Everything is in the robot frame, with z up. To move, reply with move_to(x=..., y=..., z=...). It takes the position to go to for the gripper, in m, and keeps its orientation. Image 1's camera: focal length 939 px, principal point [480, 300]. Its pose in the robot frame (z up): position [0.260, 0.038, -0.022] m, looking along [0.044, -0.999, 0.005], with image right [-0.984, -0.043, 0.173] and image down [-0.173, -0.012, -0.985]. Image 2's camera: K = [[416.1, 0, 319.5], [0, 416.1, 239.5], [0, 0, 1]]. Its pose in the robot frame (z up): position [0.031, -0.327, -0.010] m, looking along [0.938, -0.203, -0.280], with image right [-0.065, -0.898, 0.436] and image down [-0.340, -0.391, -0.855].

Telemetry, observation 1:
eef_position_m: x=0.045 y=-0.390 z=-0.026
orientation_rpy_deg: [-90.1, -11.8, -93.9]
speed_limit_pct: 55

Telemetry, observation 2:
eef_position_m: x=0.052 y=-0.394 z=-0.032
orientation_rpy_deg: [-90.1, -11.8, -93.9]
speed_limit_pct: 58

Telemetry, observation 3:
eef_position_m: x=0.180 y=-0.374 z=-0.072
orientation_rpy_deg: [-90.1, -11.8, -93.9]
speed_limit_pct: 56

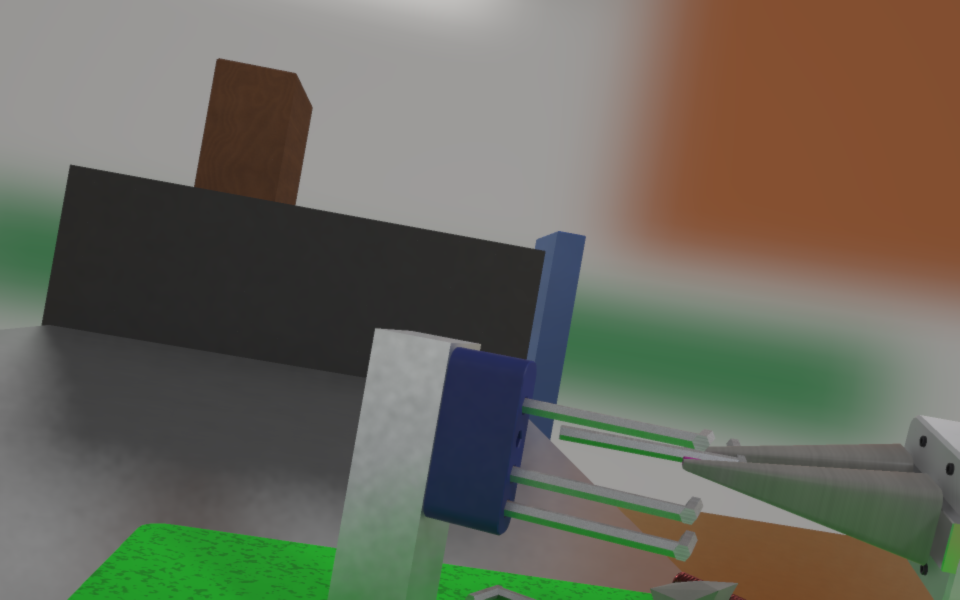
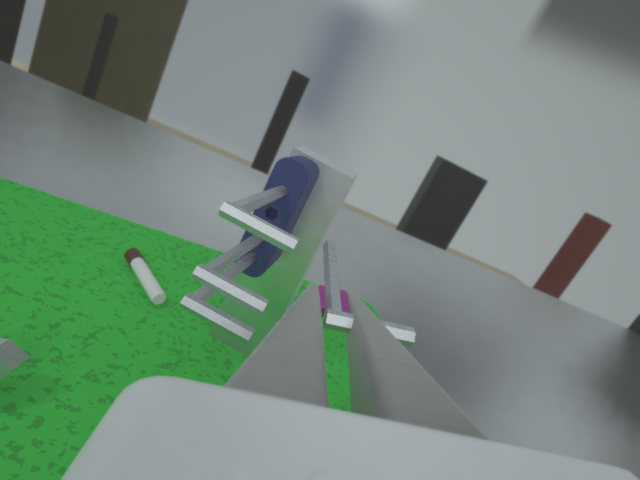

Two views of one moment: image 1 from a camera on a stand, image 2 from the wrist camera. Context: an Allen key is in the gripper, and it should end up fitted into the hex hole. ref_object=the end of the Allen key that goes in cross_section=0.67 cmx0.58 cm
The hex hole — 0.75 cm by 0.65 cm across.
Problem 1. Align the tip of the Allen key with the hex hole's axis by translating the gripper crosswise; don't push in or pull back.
move_to(x=0.190, y=-0.339, z=-0.074)

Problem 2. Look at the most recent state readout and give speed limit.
56%
